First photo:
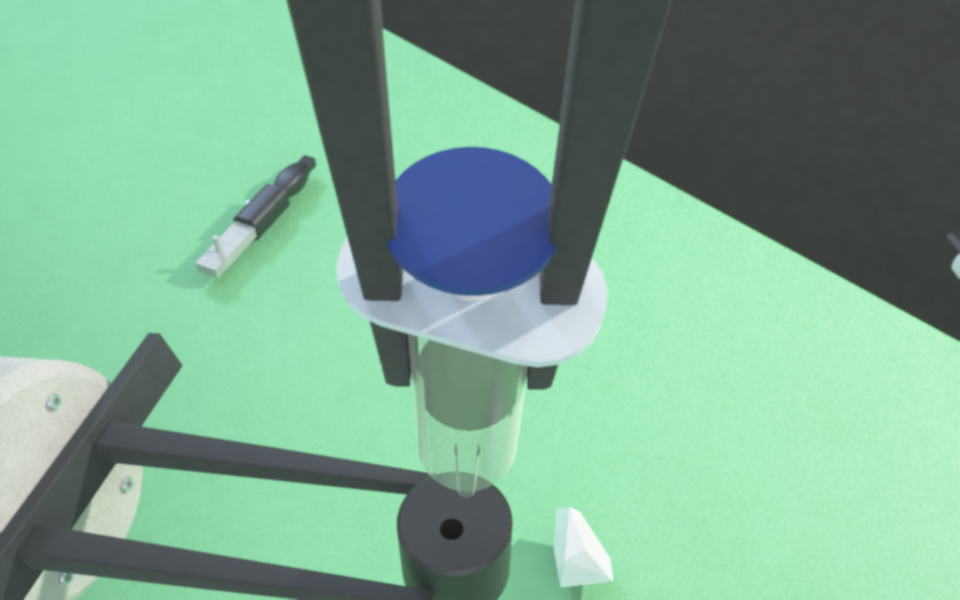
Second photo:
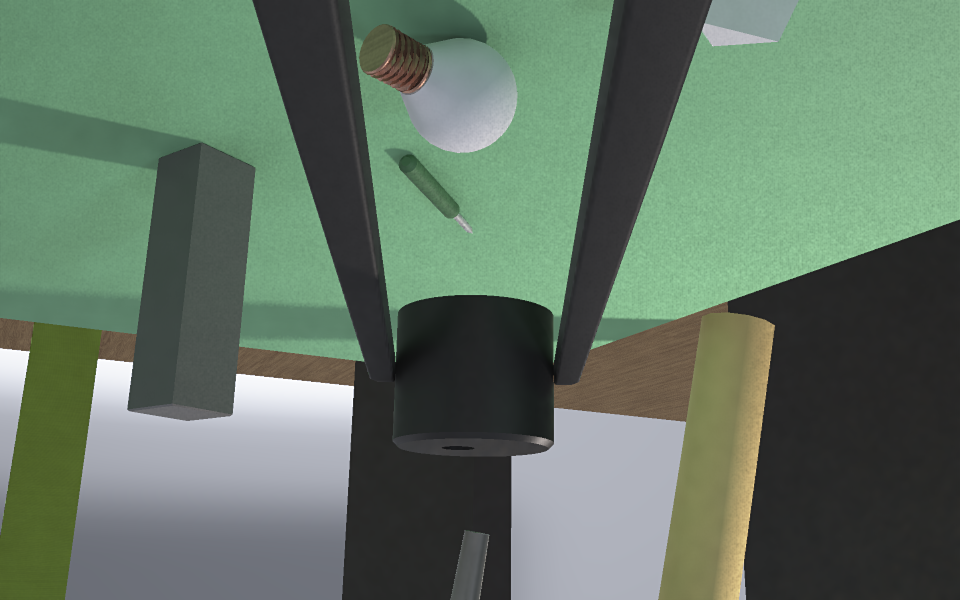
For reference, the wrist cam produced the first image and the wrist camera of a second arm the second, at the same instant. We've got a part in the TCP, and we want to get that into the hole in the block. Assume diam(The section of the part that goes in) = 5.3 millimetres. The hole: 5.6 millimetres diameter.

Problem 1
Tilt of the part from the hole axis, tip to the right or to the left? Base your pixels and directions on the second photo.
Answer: Right

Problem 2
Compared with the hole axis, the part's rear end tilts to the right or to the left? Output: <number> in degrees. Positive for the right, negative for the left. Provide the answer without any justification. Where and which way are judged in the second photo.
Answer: -9

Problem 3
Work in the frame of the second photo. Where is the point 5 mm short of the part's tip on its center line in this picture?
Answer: [471, 562]

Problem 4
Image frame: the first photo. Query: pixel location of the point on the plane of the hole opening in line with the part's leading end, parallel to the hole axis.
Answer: [466, 519]

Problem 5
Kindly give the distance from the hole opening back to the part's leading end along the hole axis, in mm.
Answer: 13.8

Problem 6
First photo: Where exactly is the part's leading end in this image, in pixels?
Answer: [466, 488]

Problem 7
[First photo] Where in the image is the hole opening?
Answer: [451, 529]

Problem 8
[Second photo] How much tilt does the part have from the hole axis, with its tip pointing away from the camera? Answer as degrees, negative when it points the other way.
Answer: -4

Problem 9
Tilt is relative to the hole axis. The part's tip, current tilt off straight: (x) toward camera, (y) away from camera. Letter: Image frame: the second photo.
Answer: x

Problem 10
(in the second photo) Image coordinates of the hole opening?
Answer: [458, 448]

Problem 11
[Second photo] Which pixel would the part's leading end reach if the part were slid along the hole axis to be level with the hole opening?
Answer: [478, 450]

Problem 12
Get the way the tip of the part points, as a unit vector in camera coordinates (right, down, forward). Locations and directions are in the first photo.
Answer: [-0.02, 0.54, 0.84]

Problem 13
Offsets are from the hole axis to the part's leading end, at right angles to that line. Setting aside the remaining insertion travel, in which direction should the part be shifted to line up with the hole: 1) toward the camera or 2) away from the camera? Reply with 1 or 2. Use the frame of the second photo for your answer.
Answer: 1

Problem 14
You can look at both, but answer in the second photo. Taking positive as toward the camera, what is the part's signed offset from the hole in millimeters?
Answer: -2.5 mm

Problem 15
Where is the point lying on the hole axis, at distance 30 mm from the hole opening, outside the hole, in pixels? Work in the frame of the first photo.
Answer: [448, 457]

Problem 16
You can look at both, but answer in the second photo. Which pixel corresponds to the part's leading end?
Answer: [477, 532]

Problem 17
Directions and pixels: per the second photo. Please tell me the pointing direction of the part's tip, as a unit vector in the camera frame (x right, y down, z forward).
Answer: [0.18, -0.96, 0.21]

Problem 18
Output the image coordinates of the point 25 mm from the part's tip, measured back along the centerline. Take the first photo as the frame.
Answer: [467, 442]

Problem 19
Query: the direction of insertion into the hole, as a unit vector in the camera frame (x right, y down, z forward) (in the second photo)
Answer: [0.02, -0.96, 0.28]

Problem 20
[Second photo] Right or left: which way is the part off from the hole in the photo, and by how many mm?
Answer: Right, 3.5 mm

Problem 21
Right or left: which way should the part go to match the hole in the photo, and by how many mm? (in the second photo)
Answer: Left, 3.5 mm

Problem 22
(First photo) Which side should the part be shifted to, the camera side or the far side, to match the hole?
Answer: The camera side, 2.4 mm.
